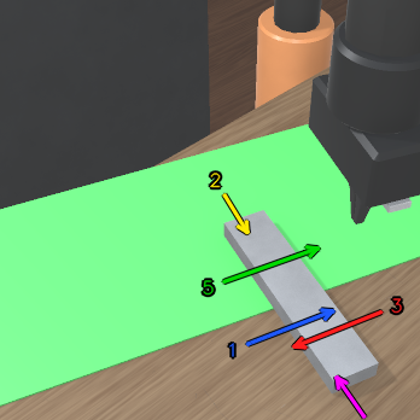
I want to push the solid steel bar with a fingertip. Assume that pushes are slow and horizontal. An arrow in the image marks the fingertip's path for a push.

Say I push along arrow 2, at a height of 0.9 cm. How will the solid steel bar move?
It slides along with almost no turn.
